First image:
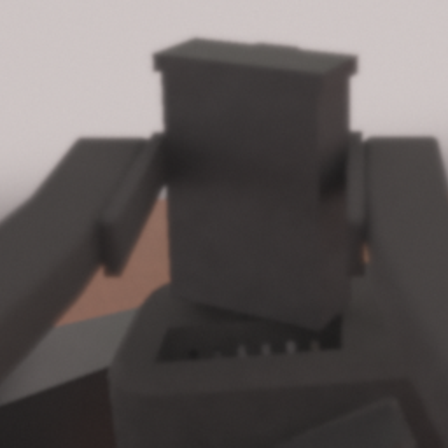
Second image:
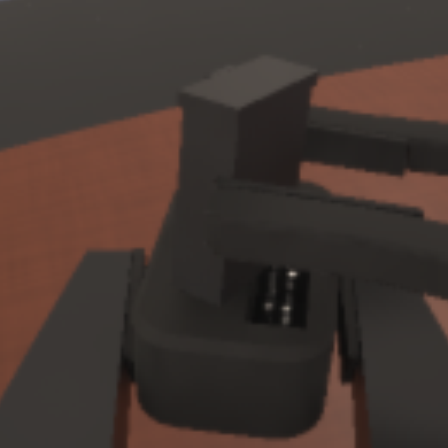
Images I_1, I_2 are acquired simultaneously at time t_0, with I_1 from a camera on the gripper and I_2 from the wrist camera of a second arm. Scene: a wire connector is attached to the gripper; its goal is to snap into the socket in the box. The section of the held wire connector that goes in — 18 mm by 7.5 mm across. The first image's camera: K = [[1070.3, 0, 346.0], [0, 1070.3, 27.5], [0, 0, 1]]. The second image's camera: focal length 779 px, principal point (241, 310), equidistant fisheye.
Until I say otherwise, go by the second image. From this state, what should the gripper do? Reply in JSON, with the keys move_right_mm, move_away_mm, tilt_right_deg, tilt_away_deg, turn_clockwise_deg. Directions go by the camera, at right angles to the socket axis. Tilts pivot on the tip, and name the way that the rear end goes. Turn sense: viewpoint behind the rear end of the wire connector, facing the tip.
{"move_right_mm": 6.7, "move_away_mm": -0.9, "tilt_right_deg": -3, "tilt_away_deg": -4, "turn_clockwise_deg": -25}
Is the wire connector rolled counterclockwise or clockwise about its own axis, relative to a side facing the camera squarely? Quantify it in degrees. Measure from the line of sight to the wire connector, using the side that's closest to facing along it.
29° clockwise
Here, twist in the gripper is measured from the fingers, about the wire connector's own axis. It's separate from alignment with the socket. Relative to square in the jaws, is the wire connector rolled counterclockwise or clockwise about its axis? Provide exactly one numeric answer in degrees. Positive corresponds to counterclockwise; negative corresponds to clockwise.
-25
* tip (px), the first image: (260, 300)
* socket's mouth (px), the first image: (251, 338)
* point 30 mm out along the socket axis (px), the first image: (220, 46)
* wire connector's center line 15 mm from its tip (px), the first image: (257, 166)
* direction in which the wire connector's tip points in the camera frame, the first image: [0.01, 0.98, 0.22]
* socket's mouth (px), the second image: (281, 281)
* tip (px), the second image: (232, 268)
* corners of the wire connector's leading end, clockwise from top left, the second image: (171, 287), (243, 233), (287, 251), (219, 309)
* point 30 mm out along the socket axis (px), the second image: (298, 76)
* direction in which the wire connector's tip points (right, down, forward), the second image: [-0.10, 0.81, 0.58]
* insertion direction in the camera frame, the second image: [-0.04, 0.76, 0.64]
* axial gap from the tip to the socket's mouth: 1.0 mm
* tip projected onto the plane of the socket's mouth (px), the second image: (232, 274)
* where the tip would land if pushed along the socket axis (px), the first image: (261, 309)
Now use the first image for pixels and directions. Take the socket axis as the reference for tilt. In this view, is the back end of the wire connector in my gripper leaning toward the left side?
No
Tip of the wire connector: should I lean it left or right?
Right.
